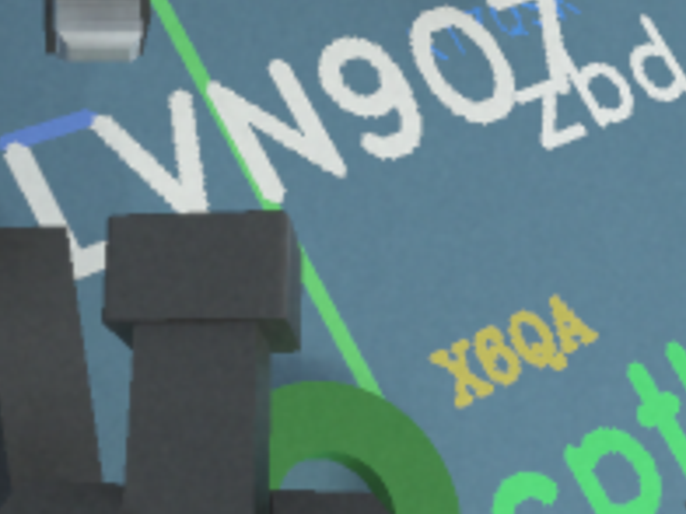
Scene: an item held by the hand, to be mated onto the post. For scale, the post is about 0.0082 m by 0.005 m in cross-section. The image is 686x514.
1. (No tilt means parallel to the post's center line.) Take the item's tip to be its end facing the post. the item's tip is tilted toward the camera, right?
yes

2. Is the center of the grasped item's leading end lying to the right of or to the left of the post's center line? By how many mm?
9.4 mm right

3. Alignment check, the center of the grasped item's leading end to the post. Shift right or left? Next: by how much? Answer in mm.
9.4 mm left

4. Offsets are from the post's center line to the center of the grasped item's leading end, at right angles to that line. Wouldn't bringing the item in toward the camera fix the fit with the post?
Yes

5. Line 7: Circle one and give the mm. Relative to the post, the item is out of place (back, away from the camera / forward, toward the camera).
Back, away from the camera, 1.5 mm

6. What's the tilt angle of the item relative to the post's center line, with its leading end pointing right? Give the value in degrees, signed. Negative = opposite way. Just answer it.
6

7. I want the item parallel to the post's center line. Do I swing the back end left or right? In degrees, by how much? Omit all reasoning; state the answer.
6° right

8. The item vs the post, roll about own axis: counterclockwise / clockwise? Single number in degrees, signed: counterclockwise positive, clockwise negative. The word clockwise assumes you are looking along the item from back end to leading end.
19
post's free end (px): (99, 54)
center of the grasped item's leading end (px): (208, 234)
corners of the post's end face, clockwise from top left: (69, 46), (130, 47), (128, 62), (67, 61)
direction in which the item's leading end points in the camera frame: [0.04, -0.97, 0.23]
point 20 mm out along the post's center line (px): (110, 240)
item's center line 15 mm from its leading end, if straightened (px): (221, 384)
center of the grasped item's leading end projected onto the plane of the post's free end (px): (192, 55)
